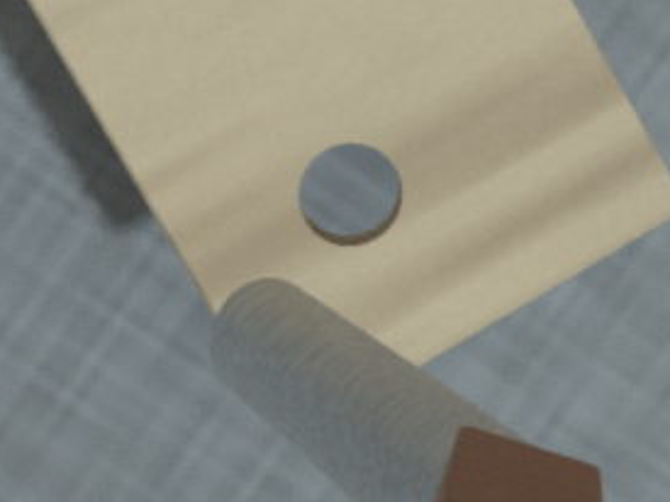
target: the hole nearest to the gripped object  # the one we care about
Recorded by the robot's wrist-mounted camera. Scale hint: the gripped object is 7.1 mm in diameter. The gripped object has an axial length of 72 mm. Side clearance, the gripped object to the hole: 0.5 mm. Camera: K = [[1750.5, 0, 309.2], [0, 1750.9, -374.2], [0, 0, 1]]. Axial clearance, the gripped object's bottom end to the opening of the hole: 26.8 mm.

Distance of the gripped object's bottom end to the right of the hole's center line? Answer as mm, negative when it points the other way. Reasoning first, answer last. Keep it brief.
Leading end at [260, 335], hole at [350, 194]
Gap along the axis ≈ 26.8 mm
Pushed straight in, it lands at [250, 178]
Its miss has a component of 96.8 px left
Scale that way ≈ 13.16 px/mm
Offset = 96.8 / 13.16 = 7.4 mm
Final answer: -7.4
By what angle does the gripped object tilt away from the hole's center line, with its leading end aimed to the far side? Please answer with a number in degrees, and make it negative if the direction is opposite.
5
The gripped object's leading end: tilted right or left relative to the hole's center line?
left
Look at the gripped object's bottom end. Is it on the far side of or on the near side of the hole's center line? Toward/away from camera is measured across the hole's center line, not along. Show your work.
Leading end at [260, 335], hole at [350, 194]
Gap along the axis ≈ 26.8 mm
Pushed straight in, it lands at [250, 178]
Its miss has a component of 31.9 px to the near side
Scale that way ≈ 12.94 px/mm
Offset = 31.9 / 12.94 = 2.5 mm
Final answer: near side
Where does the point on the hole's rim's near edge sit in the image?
[343, 143]
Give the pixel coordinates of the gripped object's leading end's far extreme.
[268, 381]
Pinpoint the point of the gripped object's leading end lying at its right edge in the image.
[303, 322]
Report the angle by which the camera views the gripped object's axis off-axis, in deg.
27 degrees
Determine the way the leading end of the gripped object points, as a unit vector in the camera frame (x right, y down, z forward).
[-0.39, 0.09, 0.92]
